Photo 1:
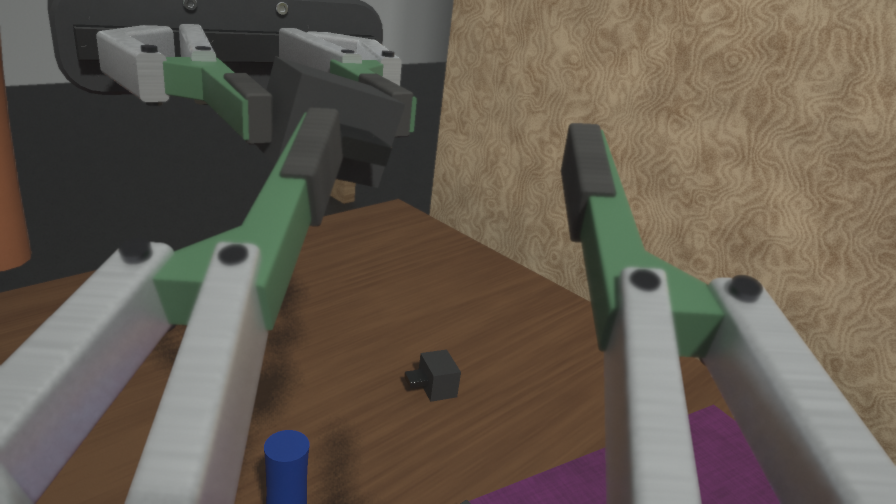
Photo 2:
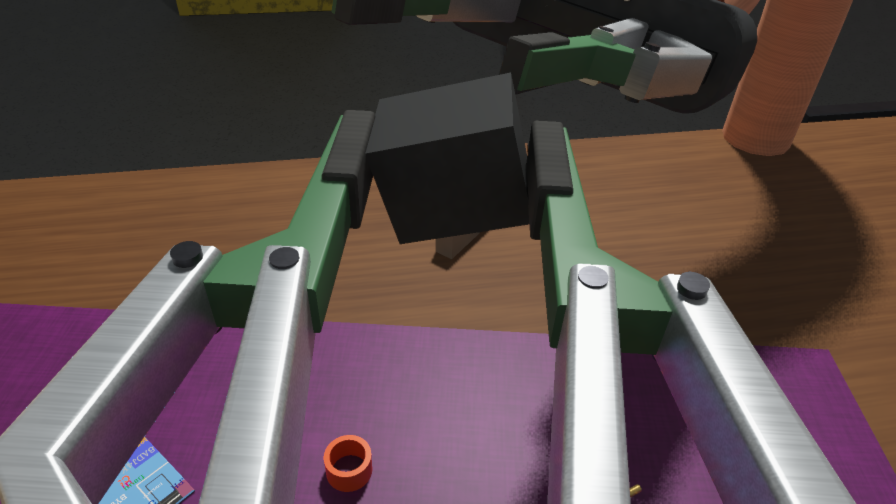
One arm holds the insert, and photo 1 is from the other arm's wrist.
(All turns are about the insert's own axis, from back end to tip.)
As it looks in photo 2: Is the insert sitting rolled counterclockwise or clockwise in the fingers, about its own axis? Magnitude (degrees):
16 degrees counterclockwise
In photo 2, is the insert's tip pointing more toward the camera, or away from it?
Away
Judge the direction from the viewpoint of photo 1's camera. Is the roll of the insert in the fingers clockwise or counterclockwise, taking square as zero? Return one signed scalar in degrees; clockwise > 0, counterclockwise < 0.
16
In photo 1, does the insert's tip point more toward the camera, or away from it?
Toward
